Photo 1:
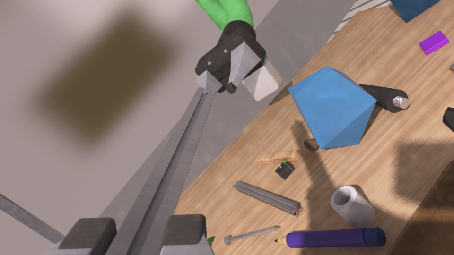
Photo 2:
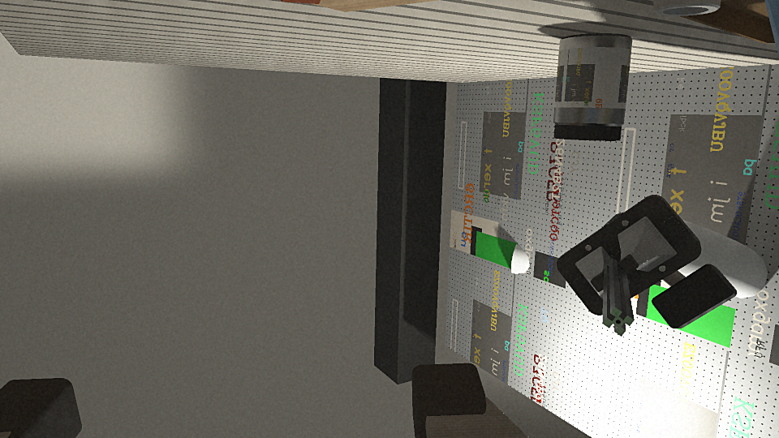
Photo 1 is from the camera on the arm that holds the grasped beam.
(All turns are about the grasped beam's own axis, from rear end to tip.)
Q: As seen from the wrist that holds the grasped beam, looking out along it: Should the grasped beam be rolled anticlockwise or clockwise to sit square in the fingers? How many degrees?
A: 19 degrees anticlockwise

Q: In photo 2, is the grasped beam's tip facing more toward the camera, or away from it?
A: toward

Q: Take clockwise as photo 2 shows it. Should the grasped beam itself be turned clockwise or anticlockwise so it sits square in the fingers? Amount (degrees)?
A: 19 degrees clockwise

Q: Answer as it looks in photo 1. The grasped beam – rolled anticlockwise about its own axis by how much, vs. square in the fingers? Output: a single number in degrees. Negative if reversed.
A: -19

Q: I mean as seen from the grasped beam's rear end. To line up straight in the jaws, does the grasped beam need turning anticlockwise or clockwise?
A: anticlockwise
